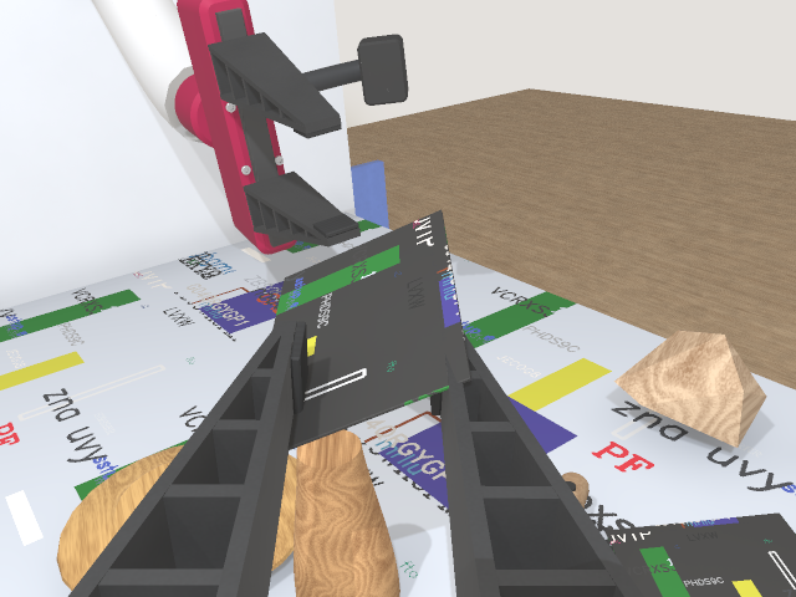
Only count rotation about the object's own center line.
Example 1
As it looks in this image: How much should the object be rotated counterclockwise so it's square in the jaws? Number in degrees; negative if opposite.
-26
